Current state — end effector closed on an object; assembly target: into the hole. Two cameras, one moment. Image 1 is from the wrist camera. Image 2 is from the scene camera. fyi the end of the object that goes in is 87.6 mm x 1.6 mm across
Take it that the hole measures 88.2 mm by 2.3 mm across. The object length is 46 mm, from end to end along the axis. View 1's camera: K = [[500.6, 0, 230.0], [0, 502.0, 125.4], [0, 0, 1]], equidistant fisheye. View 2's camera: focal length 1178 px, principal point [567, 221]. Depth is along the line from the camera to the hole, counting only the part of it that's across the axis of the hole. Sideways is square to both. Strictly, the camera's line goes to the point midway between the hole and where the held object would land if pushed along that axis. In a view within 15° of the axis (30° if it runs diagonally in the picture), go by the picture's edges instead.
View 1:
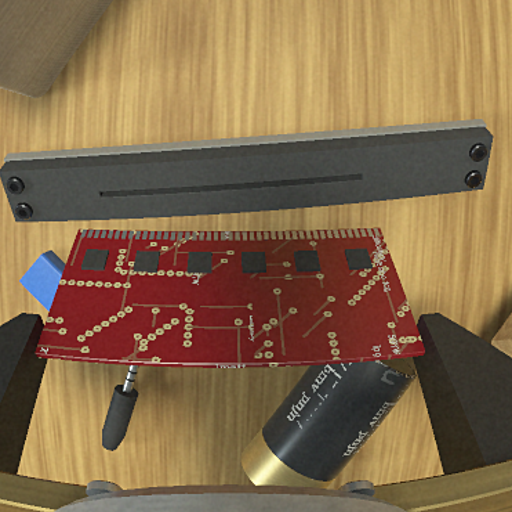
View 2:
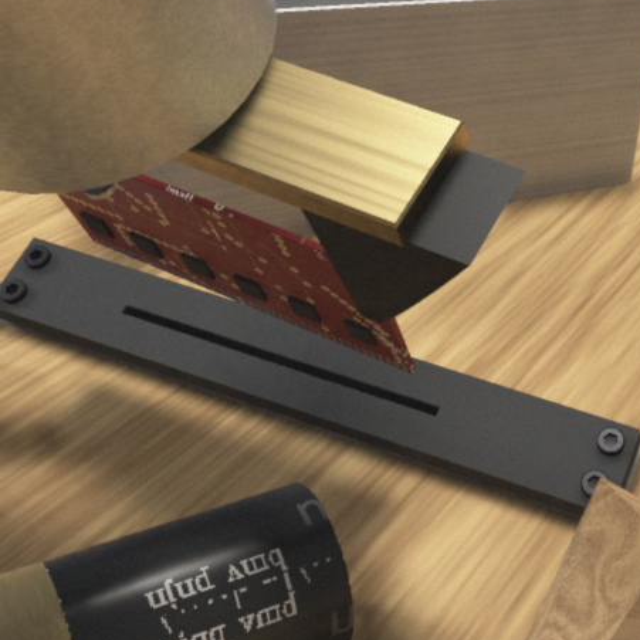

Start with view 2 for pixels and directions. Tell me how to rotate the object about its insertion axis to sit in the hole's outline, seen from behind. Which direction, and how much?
Counterclockwise, 5 degrees
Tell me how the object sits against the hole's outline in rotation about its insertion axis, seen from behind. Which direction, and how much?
Clockwise, 5 degrees
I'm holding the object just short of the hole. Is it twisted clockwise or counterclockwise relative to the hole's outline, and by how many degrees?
Clockwise, 5 degrees.
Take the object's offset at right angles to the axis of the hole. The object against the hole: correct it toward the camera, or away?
toward the camera
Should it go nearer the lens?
Yes
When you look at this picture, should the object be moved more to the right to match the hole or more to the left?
left
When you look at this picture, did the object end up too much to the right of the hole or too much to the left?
right
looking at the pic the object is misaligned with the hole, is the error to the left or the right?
to the right
